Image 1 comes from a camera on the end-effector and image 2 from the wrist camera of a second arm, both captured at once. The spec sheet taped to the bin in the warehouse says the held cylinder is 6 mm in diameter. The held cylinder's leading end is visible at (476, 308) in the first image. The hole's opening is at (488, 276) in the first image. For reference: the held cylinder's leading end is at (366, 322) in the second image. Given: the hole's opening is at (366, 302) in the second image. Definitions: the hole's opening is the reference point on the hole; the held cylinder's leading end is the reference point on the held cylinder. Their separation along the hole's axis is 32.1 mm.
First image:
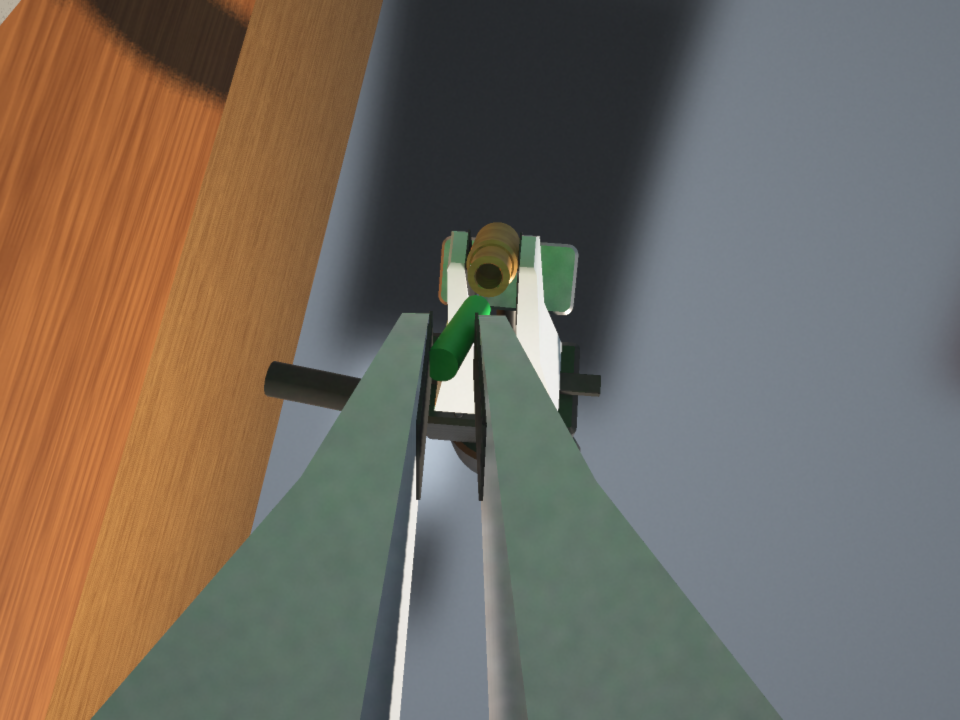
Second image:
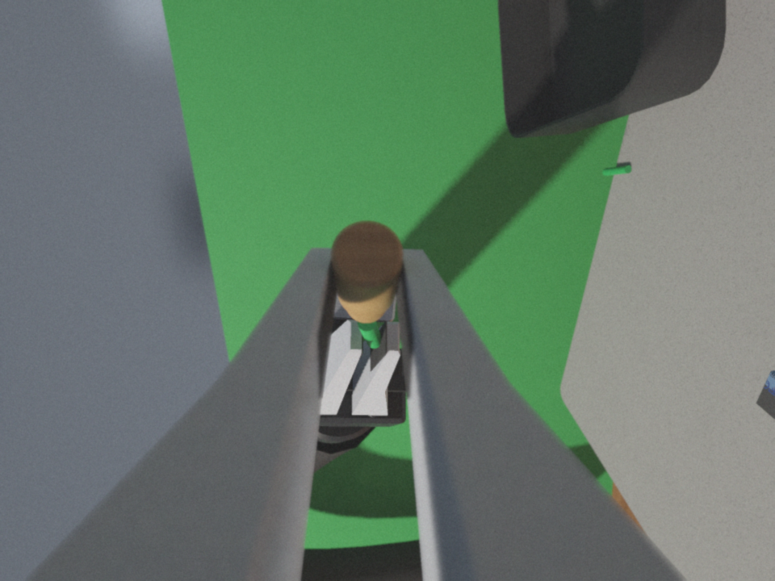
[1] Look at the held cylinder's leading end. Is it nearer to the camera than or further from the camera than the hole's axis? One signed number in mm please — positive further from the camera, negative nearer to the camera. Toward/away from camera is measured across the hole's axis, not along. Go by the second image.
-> 2.4
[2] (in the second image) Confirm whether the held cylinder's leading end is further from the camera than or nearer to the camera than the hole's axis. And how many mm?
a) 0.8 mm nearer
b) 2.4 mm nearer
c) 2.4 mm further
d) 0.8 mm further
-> c
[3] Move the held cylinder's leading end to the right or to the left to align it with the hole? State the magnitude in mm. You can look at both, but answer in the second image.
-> 0.1 mm left
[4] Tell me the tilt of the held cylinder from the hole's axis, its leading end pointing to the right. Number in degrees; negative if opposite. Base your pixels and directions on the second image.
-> -6
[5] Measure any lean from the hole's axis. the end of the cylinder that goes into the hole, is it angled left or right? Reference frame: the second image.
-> left
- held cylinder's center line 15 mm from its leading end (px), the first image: (460, 334)
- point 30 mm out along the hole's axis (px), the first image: (477, 316)
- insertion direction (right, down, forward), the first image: [0.09, -0.40, 0.91]
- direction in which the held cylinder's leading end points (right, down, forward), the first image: [0.19, -0.39, 0.90]
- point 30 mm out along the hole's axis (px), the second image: (366, 328)
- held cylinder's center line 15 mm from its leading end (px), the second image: (370, 332)
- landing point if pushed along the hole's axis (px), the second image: (367, 293)
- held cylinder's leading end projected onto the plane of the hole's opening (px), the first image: (488, 267)
